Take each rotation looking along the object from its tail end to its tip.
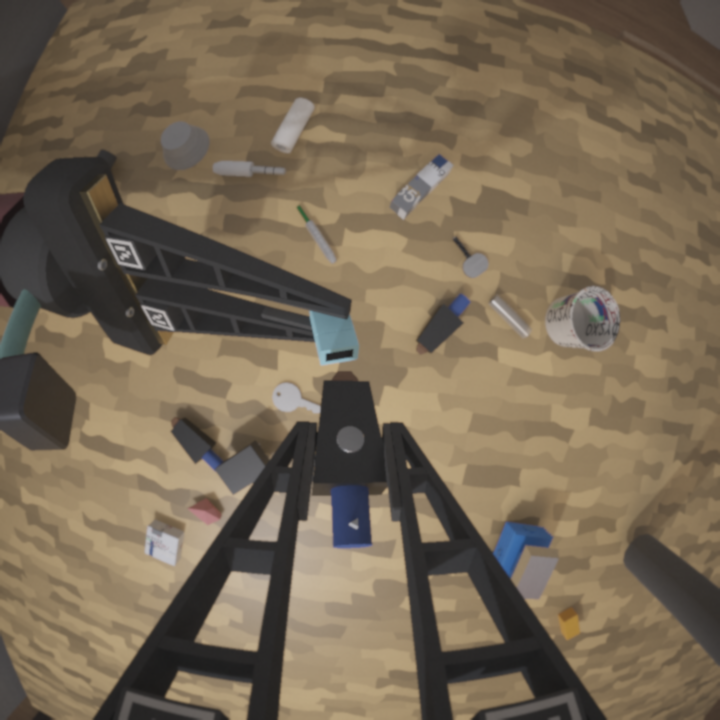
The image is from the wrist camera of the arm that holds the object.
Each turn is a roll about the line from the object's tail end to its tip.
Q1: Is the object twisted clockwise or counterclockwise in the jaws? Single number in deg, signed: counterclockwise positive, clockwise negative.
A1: -7
